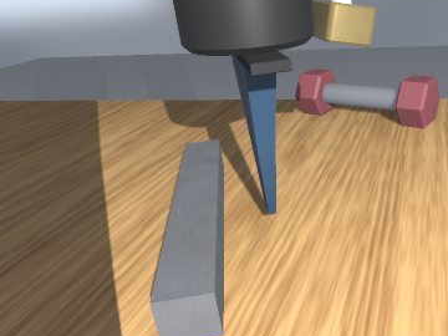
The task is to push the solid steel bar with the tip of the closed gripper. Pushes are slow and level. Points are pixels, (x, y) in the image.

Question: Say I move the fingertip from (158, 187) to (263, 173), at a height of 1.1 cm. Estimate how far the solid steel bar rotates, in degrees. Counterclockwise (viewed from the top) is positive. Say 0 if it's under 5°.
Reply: -31
